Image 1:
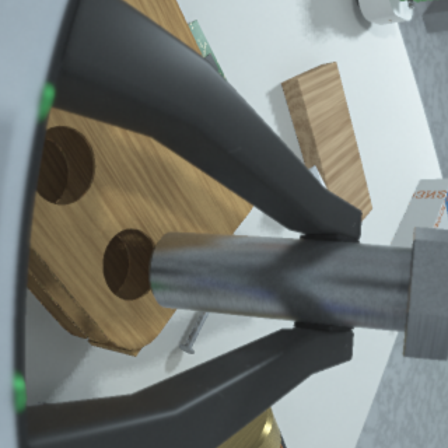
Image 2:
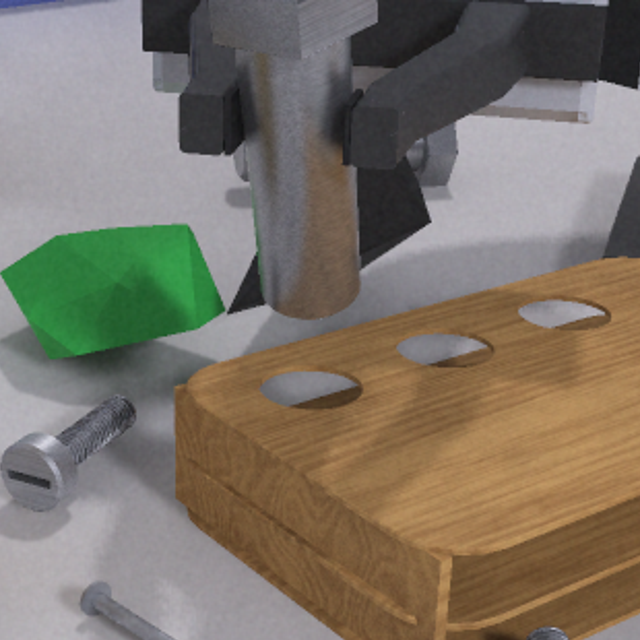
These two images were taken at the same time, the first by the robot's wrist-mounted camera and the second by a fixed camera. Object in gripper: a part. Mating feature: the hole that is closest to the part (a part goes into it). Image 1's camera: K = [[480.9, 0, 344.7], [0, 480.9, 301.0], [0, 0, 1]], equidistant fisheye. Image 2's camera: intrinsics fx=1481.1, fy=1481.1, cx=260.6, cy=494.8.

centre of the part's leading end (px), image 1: x=164, y=269
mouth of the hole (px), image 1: x=132, y=264
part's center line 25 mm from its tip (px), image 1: x=237, y=275
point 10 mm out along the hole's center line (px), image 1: x=149, y=265
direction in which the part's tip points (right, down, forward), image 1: [-0.99, -0.09, 0.13]
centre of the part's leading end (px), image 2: x=311, y=291
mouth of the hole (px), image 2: x=310, y=386
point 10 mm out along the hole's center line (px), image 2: x=312, y=349
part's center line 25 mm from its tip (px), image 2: x=305, y=208
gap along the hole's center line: 23.1 mm
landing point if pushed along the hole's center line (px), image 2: x=308, y=379
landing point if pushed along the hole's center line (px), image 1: x=122, y=267
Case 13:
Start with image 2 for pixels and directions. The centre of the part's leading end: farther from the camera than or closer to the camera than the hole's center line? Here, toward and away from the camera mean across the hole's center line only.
farther
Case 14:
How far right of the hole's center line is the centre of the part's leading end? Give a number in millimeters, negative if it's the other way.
-0.7
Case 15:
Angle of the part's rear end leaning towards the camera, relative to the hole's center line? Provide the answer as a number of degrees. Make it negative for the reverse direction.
20.4
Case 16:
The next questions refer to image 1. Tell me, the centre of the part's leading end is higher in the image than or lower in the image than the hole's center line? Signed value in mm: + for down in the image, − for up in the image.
1.2
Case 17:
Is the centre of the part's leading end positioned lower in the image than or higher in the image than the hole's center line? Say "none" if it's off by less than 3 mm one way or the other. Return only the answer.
none
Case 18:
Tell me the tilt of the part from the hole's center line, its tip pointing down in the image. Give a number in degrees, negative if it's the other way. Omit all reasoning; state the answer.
-2.1
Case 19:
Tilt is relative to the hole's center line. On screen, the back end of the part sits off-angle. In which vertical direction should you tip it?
Up
